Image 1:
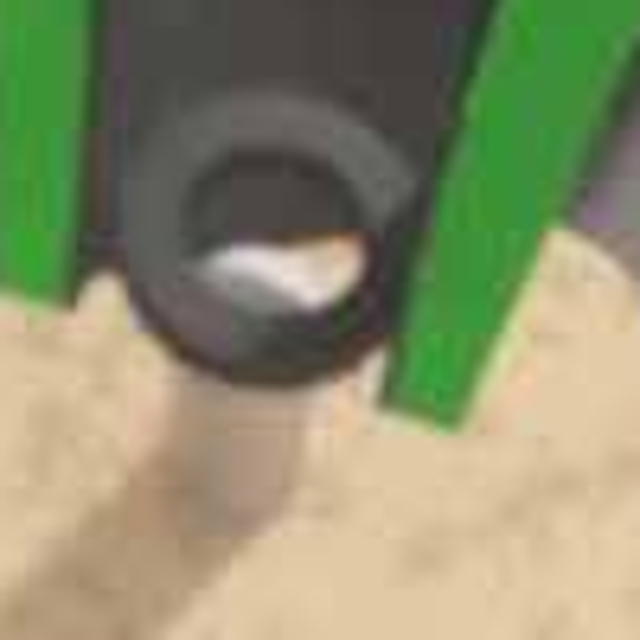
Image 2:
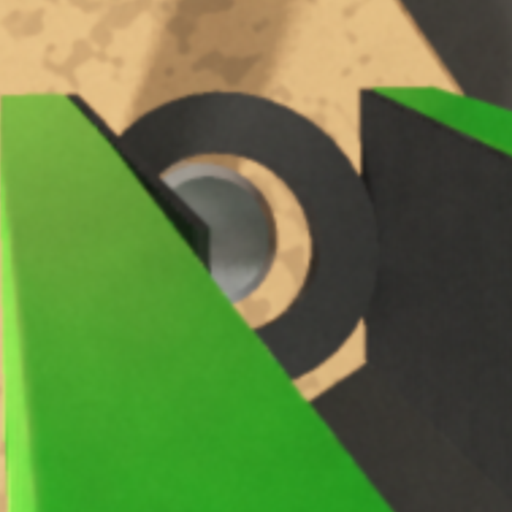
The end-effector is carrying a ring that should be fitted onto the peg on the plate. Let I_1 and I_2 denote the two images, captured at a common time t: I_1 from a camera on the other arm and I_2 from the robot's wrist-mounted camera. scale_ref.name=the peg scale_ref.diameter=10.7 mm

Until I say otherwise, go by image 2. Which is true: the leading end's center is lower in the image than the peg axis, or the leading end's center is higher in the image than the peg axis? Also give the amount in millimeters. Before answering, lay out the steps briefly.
Leading end at [221, 242], peg at [210, 236]
Gap along the axis ≈ 5.7 mm
Pushed straight on, it lands at [204, 237]
Its miss has a component of 1.0 px toward the bottom of the picture
Scale that way ≈ 13.56 px/mm
Offset = 1.0 / 13.56 = 0.1 mm
So: lower, 0.1 mm
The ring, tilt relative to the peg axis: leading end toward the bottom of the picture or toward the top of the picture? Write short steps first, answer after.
Leading end at [221, 242]
10 mm back along its center line: [240, 232]
If it were straight, that would be at [253, 251]
The difference has a component of 18.6 px toward the top of the picture
At about 15.21 px/mm, that's 18.6 / 15.21 = 1.2 mm
Its rear end leans asin(1.2 / 10) = 7° that way, so its leading end points toward the bottom of the picture
So: down
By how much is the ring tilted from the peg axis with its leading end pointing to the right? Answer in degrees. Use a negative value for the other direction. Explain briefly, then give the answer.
Leading end at [221, 242]
10 mm back along its center line: [240, 232]
If it were straight, that would be at [253, 251]
The difference has a component of 11.9 px to the left
At about 14.81 px/mm, that's 11.9 / 14.81 = 0.8 mm
Its rear end leans asin(0.8 / 10) = 5° that way, so its leading end points to the right
So: 5
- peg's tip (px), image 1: [254, 302]
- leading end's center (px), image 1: [266, 255]
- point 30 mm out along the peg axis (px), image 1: [291, 21]
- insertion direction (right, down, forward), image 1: [-0.05, 0.63, 0.78]
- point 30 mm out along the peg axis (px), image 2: [315, 265]
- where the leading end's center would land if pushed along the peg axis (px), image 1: [260, 303]
